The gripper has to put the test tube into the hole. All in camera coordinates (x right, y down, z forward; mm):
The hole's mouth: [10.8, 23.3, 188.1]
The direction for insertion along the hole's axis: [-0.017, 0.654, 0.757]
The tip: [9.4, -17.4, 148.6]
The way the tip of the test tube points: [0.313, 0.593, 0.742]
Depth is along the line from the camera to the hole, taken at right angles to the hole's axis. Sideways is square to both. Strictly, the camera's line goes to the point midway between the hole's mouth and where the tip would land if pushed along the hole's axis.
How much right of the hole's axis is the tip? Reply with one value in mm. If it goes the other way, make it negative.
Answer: -3
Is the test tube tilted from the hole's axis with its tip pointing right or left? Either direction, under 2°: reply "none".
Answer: Right
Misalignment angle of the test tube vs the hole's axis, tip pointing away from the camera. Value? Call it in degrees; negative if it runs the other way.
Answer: 4
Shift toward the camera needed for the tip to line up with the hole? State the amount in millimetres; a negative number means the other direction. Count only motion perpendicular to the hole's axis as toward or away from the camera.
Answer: 5
